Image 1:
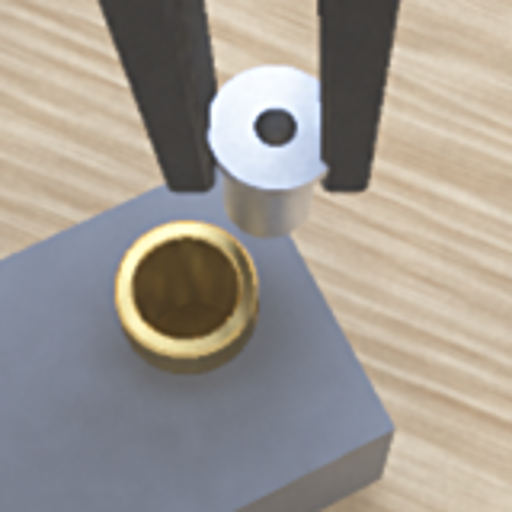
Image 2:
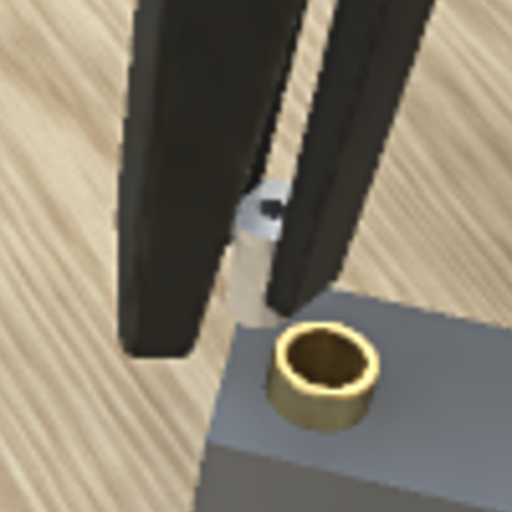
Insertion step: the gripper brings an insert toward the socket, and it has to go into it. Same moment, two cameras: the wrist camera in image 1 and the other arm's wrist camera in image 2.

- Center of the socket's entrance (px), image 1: (186, 286)
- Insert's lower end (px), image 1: (267, 196)
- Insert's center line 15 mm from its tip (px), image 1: (274, 132)
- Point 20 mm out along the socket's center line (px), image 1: (175, 213)
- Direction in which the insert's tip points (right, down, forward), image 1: [-0.08, 0.39, 0.92]
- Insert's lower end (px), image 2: (258, 305)
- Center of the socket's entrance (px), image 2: (326, 357)
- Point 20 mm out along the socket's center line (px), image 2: (353, 245)
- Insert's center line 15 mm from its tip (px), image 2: (271, 216)
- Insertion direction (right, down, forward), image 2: [-0.08, 0.71, 0.70]
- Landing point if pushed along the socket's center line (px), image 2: (248, 350)
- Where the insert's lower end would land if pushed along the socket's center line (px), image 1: (267, 226)
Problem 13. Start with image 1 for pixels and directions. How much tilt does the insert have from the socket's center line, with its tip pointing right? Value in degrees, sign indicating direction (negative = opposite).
-3
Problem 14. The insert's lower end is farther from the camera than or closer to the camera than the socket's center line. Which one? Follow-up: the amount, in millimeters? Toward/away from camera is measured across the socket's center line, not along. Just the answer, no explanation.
Farther, 5.6 mm
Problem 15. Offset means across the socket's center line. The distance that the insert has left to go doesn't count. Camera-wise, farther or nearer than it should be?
Farther
